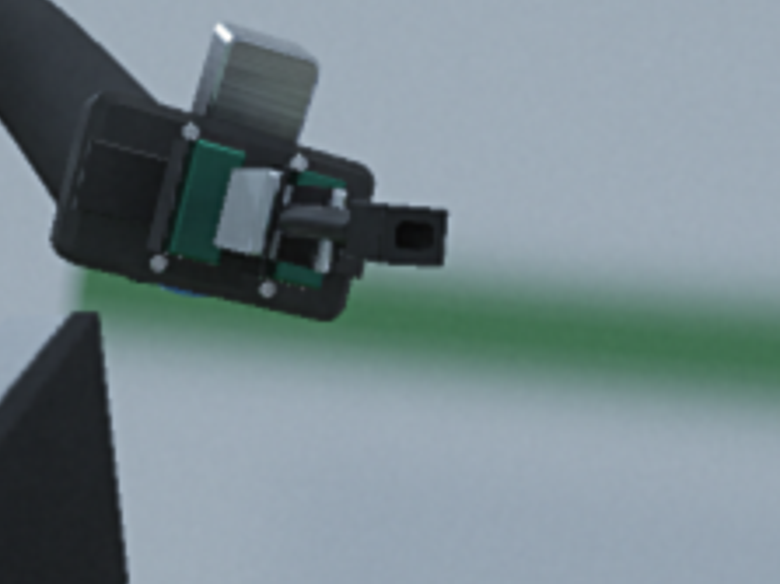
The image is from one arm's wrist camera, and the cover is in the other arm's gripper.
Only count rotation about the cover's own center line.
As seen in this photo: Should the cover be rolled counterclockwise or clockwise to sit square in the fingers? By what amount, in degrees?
Clockwise, 10°
